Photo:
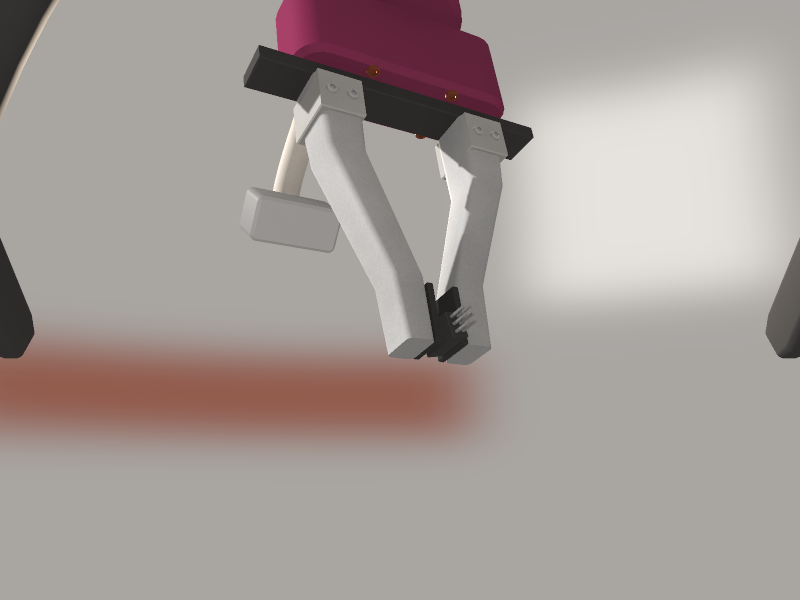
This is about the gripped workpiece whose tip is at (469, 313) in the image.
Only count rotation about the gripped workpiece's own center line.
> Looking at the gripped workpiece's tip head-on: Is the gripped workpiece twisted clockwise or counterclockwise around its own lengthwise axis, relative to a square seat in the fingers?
Counterclockwise
